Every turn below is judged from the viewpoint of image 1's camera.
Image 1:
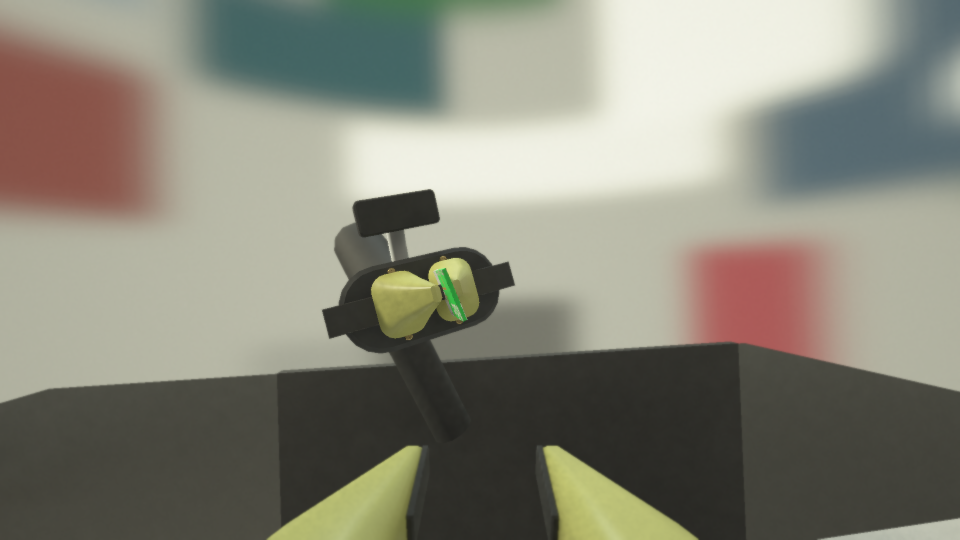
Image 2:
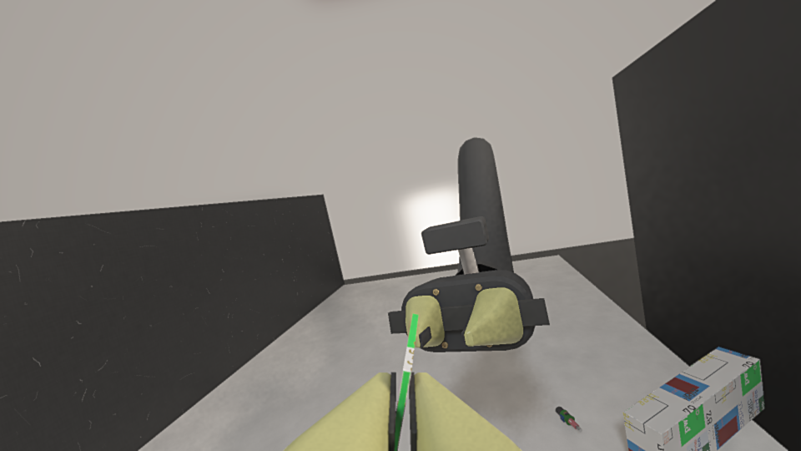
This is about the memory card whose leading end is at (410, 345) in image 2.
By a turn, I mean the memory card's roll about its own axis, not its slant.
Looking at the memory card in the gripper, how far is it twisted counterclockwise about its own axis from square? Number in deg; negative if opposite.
9
